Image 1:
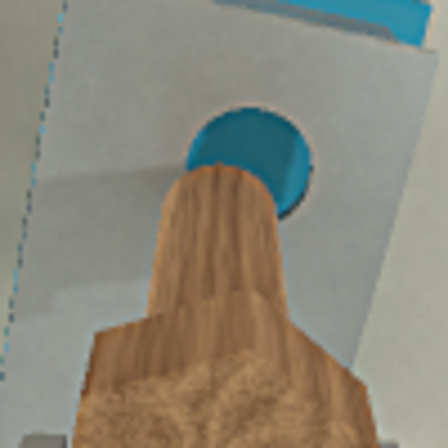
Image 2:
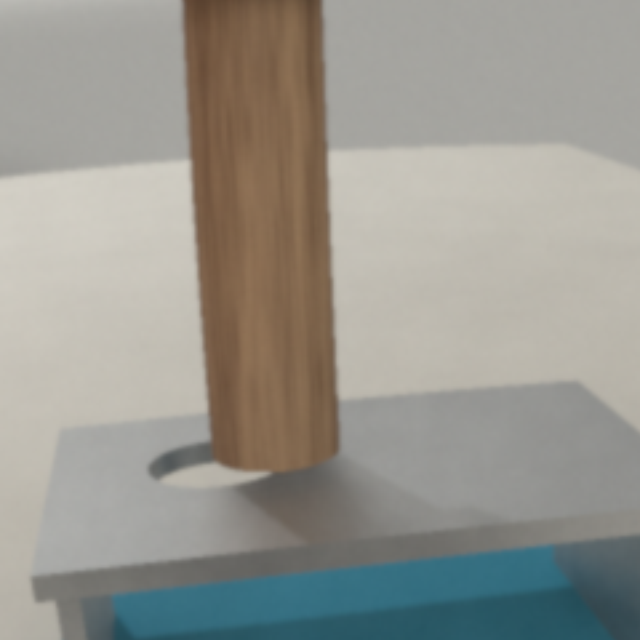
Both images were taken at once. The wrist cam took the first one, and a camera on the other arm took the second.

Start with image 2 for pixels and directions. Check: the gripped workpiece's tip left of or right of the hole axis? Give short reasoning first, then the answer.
Tip at (276, 450), hole at (216, 462)
Gap along the axis ≈ 1.9 mm
Pushed straight in, it lands at (277, 463)
Its miss has a component of 60.7 px right
Scale that way ≈ 7.12 px/mm
Offset = 60.7 / 7.12 = 8.5 mm
Final answer: Right

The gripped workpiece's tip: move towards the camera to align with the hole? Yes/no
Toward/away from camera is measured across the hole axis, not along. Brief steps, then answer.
Image 2: tip at (276, 450), hole at (216, 462)
Image 1: tip at (218, 219), hole at (249, 169)
Let g be the gap along the axis, d the offset away from image 2's camera, and s the offset to the right in image 2
s ≈ 8.5 mm
In image 2 it looks 0.9 mm out along the axis: 0.94 g + 0.33 d - 0.01 s = 0.9
In image 1 it looks -5.2 mm across the axis (right is positive): 0.94 d - 0.33 s = -5.2
Solving: g = 1.9 mm, d = -2.5 mm
Final answer: No
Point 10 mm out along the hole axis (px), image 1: (250, 189)
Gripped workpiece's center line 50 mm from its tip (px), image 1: (216, 368)
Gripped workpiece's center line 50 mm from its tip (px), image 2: (255, 84)
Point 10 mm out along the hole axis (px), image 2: (210, 394)
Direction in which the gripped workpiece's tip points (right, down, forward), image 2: [0.01, 0.91, 0.41]
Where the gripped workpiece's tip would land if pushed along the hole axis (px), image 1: (218, 215)

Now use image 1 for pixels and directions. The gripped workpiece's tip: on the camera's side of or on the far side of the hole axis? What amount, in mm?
Far side, 7.4 mm
